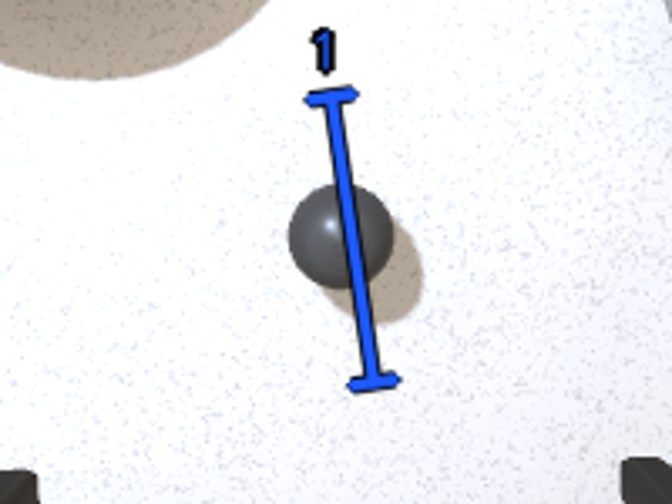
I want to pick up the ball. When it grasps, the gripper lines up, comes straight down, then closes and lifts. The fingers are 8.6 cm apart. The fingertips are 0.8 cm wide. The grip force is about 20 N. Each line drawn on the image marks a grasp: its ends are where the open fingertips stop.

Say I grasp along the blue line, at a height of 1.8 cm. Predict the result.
It's held firmly, and lifts cleanly.
